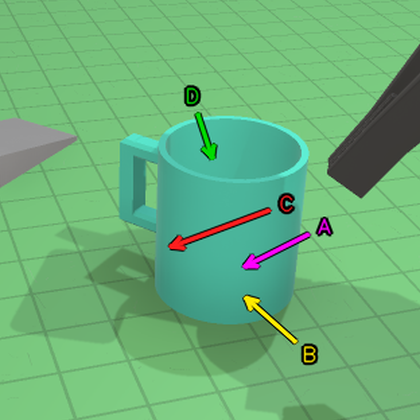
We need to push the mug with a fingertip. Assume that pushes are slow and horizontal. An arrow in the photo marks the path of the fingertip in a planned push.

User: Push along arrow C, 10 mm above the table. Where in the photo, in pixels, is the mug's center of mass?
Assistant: (217, 223)

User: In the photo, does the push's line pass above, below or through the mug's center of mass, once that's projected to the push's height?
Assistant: Above it

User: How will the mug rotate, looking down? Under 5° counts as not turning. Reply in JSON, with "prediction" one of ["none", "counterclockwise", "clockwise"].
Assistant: {"prediction": "counterclockwise"}
